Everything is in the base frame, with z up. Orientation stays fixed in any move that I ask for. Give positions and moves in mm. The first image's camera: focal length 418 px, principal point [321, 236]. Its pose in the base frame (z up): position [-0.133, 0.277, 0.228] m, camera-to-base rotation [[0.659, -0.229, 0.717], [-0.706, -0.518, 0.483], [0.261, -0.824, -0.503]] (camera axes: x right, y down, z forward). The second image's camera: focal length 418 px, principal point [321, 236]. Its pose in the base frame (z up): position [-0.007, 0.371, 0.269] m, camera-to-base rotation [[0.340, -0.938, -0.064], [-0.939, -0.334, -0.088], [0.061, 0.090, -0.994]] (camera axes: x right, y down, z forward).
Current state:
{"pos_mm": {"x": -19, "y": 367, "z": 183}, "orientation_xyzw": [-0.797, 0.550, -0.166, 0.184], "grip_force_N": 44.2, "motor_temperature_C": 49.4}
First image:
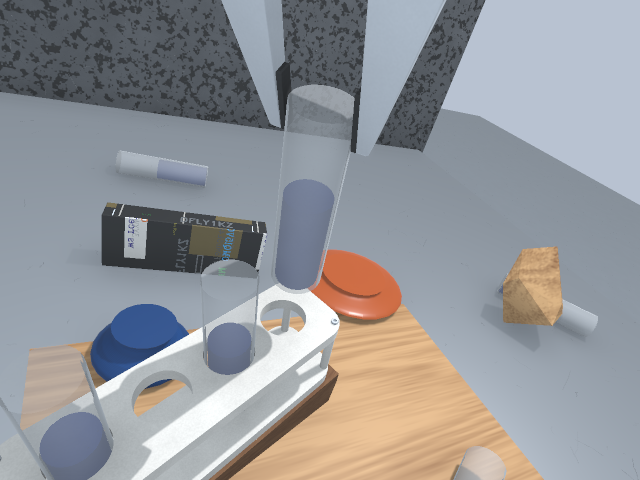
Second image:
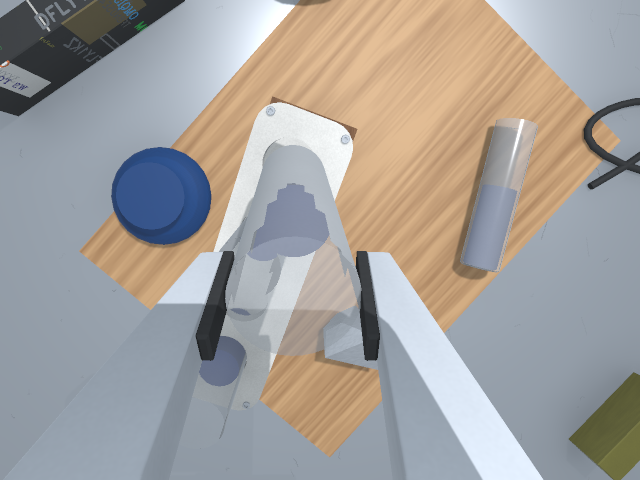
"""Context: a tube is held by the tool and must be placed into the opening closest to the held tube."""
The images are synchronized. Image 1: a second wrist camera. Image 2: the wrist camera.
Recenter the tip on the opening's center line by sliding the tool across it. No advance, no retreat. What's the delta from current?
{"x": 0, "y": 4, "z": 0}
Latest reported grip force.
44.2 N
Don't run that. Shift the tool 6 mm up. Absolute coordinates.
{"x": -19, "y": 367, "z": 189}
